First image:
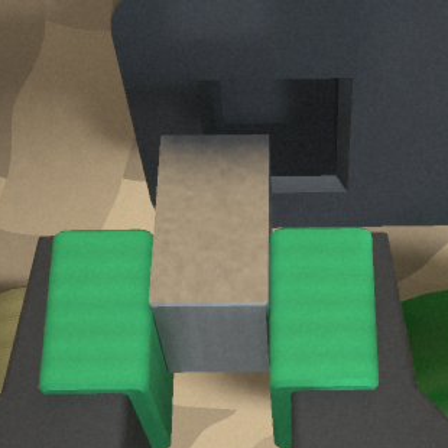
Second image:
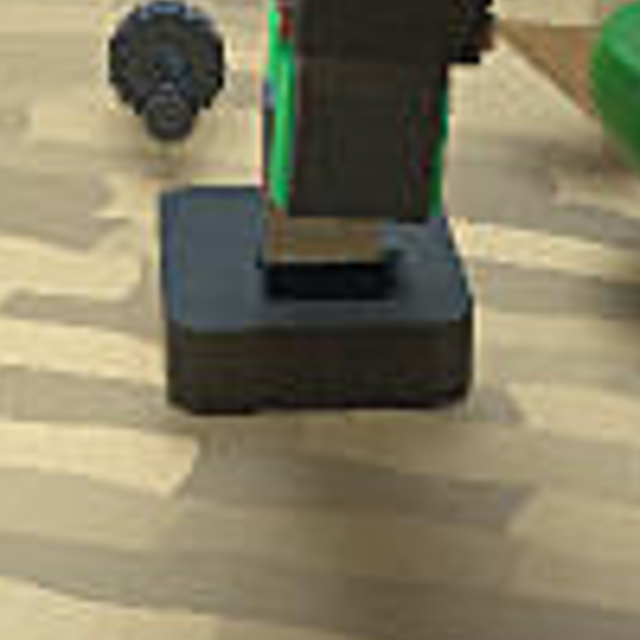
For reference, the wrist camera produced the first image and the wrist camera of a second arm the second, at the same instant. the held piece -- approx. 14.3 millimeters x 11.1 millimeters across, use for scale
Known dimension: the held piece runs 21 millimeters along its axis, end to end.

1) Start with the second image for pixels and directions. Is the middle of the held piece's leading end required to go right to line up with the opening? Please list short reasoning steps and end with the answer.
Leading end at (320, 246), opening at (333, 274)
Gap along the axis ≈ 6.7 mm
Pushed straight in, it lands at (320, 294)
Its miss has a component of 12.6 px left
Scale that way ≈ 7.66 px/mm
Offset = 12.6 / 7.66 = 1.6 mm
=> yes
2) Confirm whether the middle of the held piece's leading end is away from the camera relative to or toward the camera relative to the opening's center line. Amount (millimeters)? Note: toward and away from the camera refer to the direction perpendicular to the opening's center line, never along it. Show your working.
The second image: leading end at (320, 246), opening at (333, 274)
The first image: leading end at (220, 175), opening at (277, 140)
Let g be the gap along the axis, d the offset away from the second image's camera, and s the offset to the right in the second image
s ≈ -1.6 mm
In the second image it looks 3.6 mm out along the axis: 0.92 g + 0.4 d = 3.6
In the first image it looks -6.2 mm across the axis (right is positive): 1.0 d - 0.05 s = -6.2
Solving: g = 6.6 mm, d = -6.3 mm
=> 6.3 mm toward
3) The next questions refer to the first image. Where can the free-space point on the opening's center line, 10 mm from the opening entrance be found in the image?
(277, 211)
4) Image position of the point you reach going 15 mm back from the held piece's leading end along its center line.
(215, 293)
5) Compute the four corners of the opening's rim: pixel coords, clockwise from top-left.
(209, 89), (339, 87), (336, 185), (222, 186)
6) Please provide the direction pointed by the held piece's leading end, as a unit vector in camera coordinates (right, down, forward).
[-0.01, -0.88, 0.48]
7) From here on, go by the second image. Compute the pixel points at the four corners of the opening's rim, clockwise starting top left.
(265, 255), (392, 252), (403, 294), (272, 297)
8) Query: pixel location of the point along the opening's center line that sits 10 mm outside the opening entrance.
(333, 203)
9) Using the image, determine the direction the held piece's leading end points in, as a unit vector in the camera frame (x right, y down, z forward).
[-0.02, 0.86, 0.50]
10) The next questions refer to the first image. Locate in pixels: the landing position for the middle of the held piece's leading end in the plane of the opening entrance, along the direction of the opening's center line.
(221, 128)
